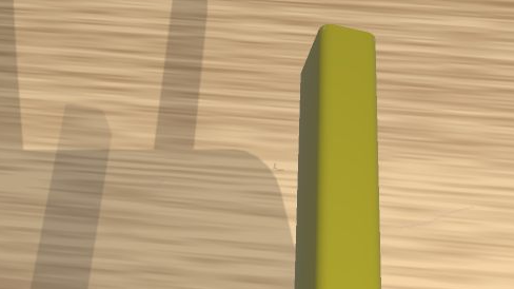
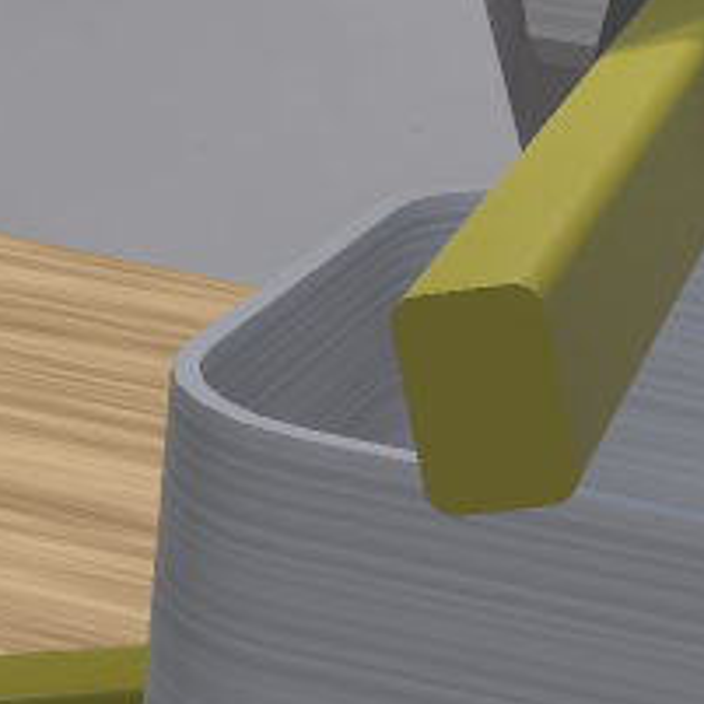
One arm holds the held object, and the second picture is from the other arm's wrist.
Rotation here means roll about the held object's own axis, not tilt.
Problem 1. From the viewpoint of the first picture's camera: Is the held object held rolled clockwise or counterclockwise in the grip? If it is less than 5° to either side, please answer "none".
clockwise
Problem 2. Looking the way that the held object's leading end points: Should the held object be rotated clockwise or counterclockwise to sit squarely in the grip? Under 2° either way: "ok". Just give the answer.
counterclockwise
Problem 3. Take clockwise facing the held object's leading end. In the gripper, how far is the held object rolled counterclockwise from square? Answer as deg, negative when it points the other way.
17
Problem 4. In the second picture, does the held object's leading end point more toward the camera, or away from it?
toward
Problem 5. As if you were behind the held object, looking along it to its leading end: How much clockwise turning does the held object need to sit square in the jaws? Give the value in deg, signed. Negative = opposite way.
-17
